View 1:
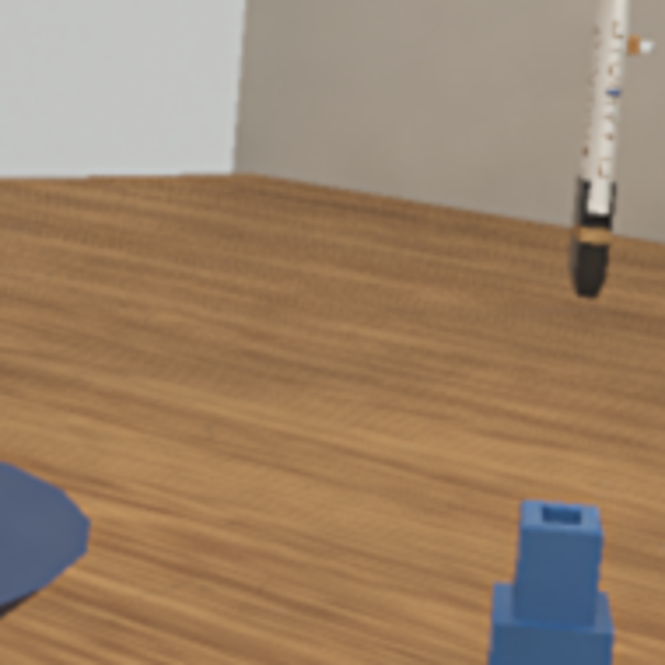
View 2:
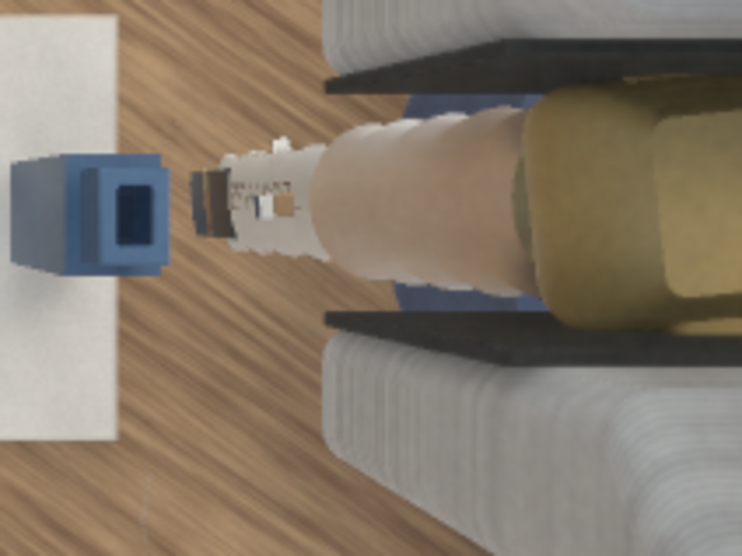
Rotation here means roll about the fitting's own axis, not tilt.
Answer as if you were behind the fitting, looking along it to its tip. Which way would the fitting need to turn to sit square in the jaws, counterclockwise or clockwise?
clockwise
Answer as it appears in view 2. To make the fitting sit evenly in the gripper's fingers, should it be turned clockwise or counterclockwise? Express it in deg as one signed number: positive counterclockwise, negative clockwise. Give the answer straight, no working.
-6
